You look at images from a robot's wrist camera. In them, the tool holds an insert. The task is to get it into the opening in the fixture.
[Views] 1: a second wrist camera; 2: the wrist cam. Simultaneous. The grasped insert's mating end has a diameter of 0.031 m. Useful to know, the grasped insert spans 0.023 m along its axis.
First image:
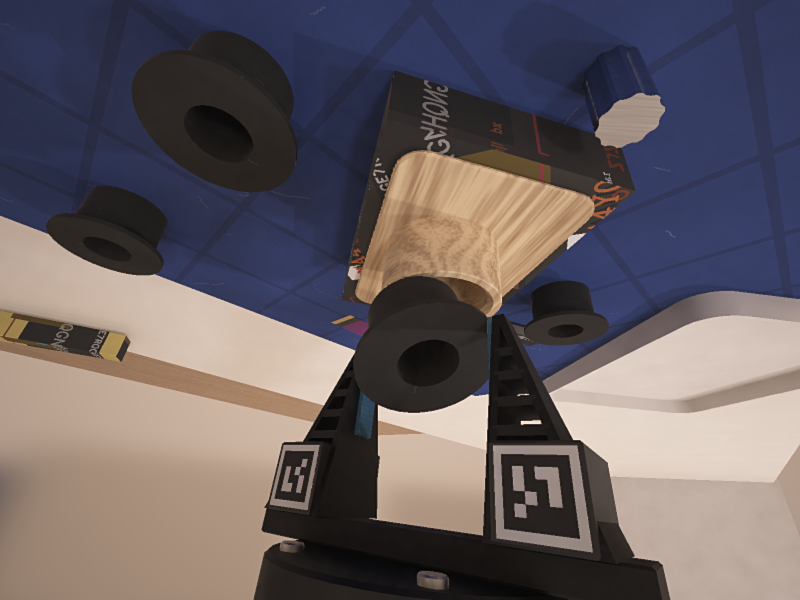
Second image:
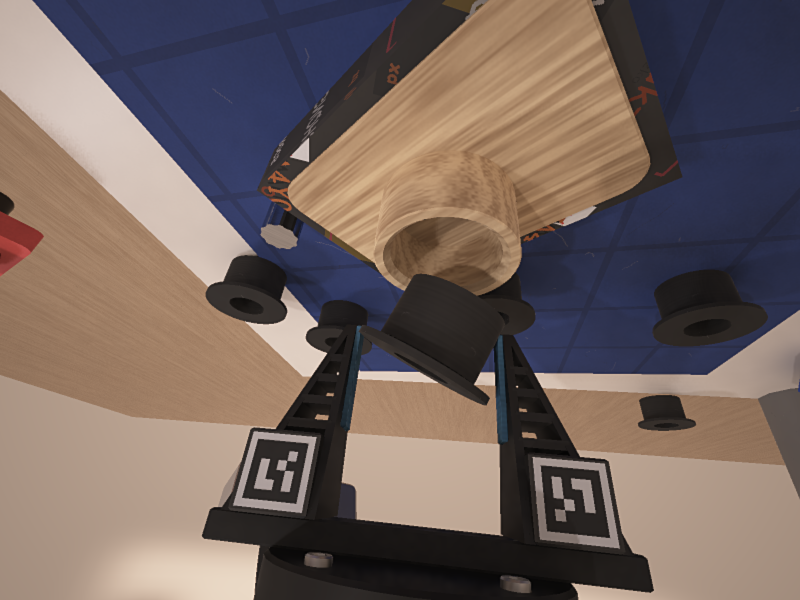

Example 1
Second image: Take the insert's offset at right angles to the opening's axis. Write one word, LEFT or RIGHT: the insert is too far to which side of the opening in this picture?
RIGHT
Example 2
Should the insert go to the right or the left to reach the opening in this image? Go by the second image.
The left
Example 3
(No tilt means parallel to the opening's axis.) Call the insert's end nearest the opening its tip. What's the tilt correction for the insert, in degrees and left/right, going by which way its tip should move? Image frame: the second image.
27° left
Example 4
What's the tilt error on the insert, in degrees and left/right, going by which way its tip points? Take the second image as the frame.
27° right
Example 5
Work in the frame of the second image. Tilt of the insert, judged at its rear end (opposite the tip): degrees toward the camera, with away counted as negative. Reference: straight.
-14°
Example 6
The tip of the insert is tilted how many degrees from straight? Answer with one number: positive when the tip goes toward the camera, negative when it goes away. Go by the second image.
+14°
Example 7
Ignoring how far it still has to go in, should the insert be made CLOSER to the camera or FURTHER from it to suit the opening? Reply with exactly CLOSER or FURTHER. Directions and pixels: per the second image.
CLOSER
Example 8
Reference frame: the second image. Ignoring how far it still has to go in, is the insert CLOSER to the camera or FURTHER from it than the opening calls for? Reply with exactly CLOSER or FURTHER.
FURTHER
